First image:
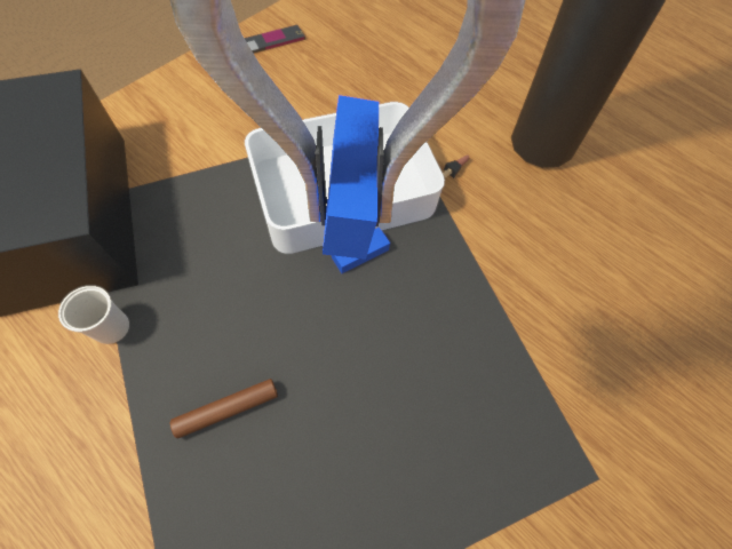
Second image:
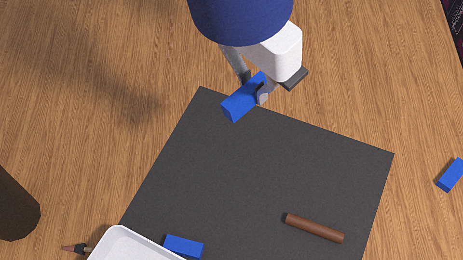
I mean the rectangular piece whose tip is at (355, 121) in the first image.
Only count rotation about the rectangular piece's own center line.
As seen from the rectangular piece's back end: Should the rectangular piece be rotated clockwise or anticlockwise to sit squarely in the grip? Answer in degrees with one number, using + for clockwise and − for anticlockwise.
-8
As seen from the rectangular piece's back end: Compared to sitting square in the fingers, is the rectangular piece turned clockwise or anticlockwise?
clockwise
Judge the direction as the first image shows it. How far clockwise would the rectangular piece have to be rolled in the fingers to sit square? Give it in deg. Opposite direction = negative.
-8
